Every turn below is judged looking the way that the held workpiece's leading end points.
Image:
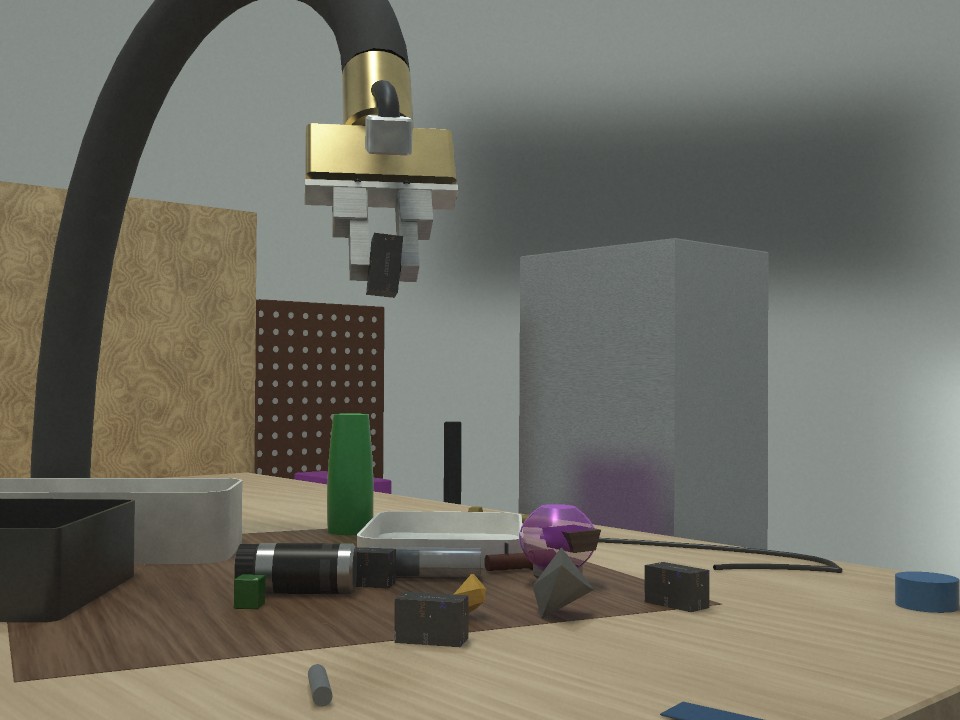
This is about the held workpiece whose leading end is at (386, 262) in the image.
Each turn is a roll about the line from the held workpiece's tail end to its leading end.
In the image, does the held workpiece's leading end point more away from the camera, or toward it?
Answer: Toward

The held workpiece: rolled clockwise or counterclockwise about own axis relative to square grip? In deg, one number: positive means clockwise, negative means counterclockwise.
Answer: -5
